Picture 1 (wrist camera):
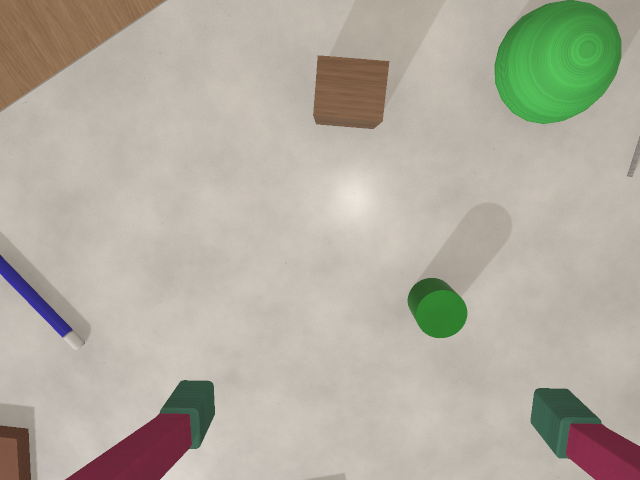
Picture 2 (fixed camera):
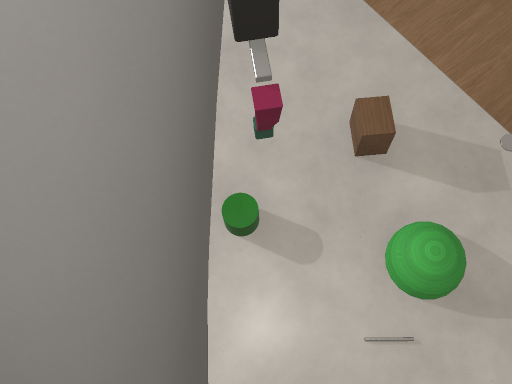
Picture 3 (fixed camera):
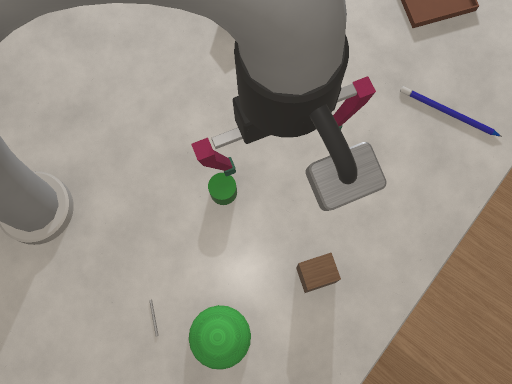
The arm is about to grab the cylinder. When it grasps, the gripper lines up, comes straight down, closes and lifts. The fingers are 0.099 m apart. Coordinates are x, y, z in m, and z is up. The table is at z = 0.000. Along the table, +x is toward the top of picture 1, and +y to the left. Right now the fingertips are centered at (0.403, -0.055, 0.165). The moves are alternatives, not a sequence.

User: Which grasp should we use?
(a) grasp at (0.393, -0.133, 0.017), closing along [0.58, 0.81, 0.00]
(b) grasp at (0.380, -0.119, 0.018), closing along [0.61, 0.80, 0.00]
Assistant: (b)

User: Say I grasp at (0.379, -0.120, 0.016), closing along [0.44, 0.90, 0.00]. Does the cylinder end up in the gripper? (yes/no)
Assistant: yes

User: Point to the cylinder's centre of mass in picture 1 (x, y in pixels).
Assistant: (435, 306)

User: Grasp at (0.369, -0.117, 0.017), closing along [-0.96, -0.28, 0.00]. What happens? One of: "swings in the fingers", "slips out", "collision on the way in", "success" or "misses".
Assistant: success

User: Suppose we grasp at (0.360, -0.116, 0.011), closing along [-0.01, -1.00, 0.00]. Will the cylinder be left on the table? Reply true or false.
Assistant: true

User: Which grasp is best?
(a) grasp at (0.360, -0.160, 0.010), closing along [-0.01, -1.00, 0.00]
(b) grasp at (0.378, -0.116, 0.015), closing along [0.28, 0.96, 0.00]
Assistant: (b)

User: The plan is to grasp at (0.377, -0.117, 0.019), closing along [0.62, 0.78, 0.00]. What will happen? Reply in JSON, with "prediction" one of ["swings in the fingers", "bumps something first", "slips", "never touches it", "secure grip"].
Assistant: {"prediction": "secure grip"}

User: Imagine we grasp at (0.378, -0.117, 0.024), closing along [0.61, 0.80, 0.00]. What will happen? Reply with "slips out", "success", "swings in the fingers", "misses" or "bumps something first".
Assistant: success
